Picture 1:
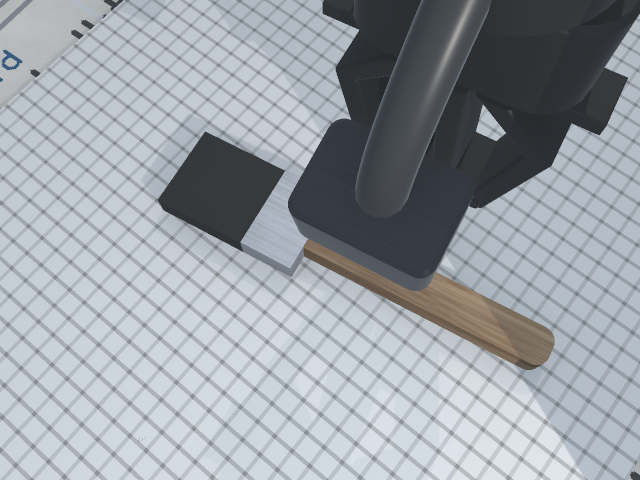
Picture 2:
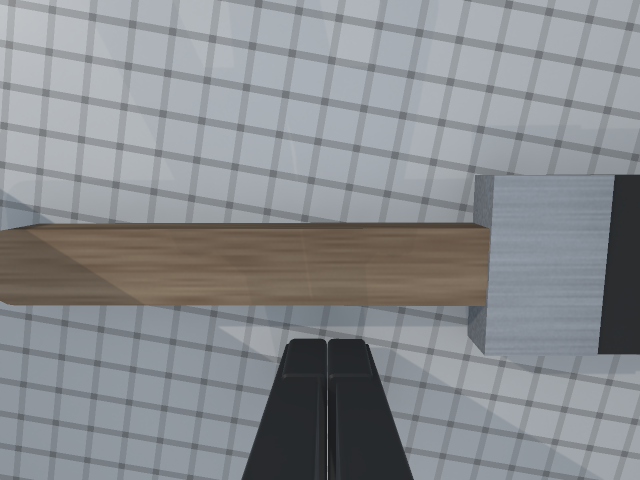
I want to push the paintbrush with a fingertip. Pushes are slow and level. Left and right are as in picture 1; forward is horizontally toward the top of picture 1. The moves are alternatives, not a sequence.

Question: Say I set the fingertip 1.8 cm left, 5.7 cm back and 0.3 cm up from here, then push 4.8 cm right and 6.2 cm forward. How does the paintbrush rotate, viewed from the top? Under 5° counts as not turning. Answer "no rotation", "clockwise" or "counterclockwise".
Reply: counterclockwise

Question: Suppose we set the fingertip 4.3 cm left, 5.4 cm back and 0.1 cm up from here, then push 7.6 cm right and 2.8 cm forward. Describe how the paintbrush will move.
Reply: It slides, and turns counterclockwise by about 25° (seen from above).

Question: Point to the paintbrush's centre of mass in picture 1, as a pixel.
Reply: [322, 240]
